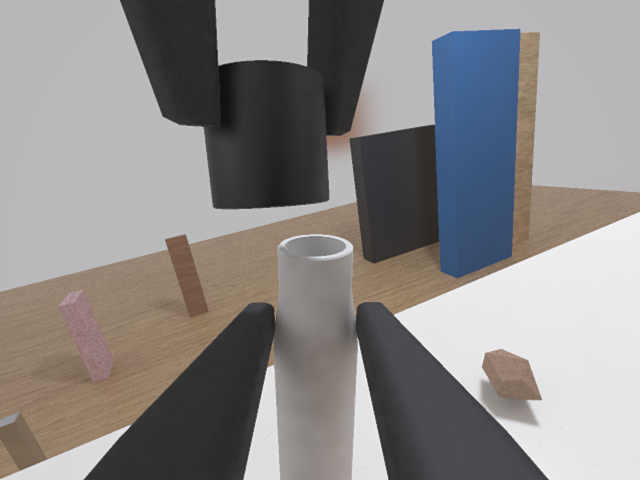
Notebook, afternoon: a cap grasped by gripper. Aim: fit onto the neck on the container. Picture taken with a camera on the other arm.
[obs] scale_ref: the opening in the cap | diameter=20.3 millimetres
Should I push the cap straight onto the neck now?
No. Tilt the cap's back end 3 degrees right and 8 degrees towards the camera, pivoting on its leading end. Move the cap 9.5 mm right and 5.6 mm away from the camera. Then push it straight on.

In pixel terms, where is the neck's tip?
[315, 245]

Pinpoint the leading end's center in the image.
[272, 203]

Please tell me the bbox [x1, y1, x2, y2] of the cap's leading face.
[213, 199, 329, 209]

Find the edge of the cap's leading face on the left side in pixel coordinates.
[214, 207]

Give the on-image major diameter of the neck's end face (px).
76 px

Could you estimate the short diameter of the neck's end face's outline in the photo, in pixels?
25 px

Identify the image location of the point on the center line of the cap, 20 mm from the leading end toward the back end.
[264, 104]

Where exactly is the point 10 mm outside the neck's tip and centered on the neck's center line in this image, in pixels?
[315, 205]

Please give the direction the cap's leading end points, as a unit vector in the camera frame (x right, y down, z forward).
[0.06, 0.98, 0.18]

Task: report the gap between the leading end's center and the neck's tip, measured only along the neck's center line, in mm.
11.6 mm

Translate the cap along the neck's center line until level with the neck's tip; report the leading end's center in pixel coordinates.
[275, 254]
